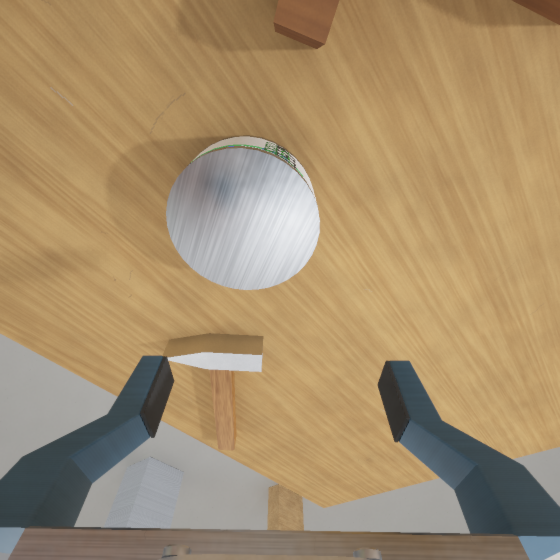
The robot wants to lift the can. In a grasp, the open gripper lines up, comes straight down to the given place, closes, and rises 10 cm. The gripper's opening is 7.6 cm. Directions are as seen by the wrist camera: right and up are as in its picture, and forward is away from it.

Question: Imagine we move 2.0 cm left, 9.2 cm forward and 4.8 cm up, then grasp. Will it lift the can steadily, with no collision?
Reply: No.

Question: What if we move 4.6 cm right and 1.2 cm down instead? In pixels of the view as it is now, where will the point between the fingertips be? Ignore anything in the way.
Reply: (402, 402)

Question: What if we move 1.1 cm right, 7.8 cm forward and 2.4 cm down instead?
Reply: (296, 369)

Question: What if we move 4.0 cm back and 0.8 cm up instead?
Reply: (274, 390)

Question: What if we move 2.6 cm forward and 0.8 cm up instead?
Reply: (277, 335)

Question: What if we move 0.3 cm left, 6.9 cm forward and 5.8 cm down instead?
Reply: (272, 432)

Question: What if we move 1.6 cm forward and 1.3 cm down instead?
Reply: (276, 389)

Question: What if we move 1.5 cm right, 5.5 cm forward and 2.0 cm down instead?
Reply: (305, 376)

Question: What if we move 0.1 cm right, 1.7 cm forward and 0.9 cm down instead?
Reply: (279, 379)
